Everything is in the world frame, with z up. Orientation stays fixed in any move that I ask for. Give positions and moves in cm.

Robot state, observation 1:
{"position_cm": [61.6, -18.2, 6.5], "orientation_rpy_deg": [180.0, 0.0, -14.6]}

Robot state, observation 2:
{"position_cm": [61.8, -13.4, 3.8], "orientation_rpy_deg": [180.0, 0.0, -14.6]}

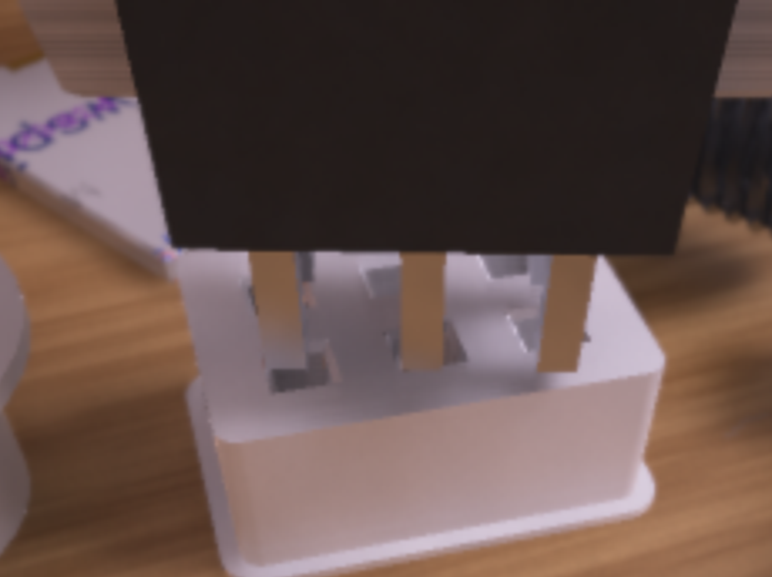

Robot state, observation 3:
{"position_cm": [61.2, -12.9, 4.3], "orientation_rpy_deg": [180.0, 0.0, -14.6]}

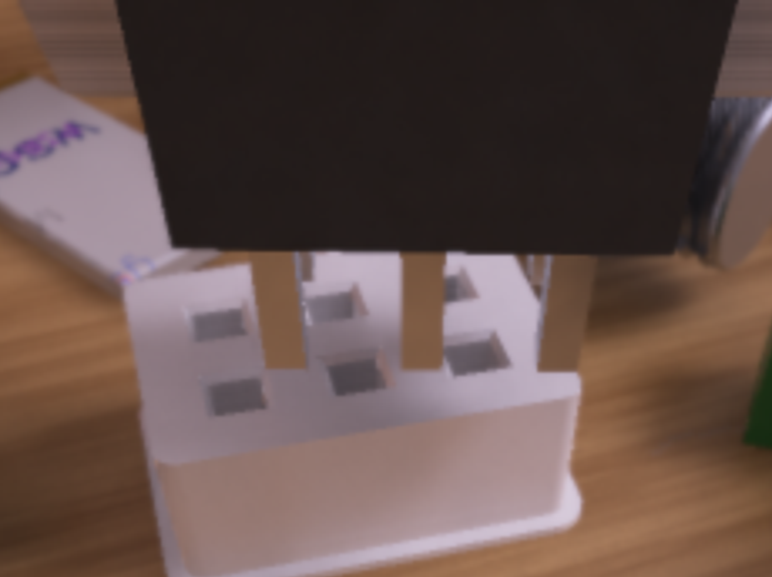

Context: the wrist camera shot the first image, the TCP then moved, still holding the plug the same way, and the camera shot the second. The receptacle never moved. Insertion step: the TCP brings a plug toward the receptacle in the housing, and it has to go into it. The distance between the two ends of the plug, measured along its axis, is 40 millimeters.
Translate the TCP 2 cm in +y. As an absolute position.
[61.2, -10.9, 4.3]
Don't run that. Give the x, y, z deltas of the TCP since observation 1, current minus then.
[-0.4, 5.3, -2.2]
